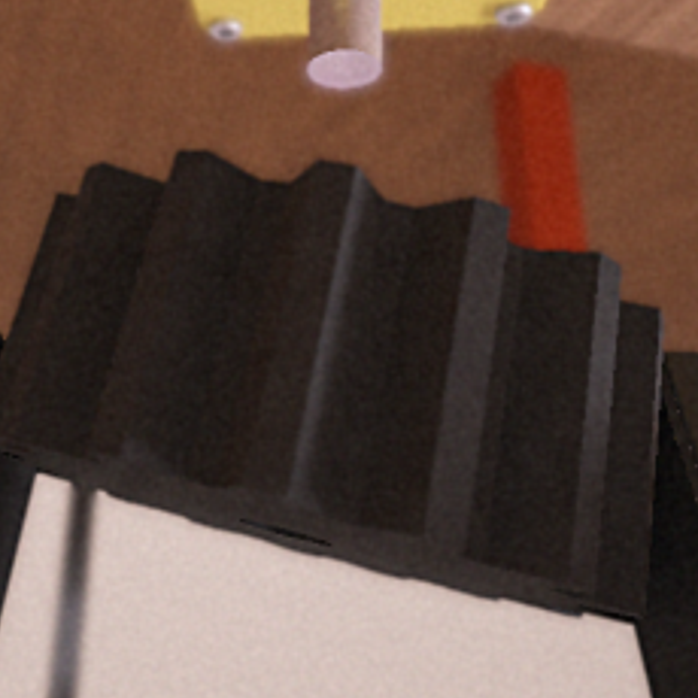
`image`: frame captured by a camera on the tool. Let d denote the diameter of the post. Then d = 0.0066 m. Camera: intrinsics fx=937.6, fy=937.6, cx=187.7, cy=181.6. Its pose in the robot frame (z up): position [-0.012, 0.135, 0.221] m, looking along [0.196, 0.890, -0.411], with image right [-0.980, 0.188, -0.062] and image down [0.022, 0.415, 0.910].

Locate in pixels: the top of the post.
x=344, y=70
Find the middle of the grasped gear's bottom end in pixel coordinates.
x=335, y=290
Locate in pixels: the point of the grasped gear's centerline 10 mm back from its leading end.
x=310, y=414
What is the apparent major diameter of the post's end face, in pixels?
75 px
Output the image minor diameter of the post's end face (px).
39 px
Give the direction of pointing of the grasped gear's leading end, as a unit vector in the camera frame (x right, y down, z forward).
[0.25, -0.89, 0.38]
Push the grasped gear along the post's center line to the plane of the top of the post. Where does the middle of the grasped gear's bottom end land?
x=335, y=71
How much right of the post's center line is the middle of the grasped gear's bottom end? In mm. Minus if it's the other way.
-0.8
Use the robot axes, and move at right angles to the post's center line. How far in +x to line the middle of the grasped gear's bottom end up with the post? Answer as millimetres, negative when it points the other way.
-0.8
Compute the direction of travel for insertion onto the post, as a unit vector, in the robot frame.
[0.00, 0.00, -1.00]
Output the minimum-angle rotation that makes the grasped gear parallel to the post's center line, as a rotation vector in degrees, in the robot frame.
[-1, -11, 0]
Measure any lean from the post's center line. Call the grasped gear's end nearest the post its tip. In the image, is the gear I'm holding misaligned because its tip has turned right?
Yes
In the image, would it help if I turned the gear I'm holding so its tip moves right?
No
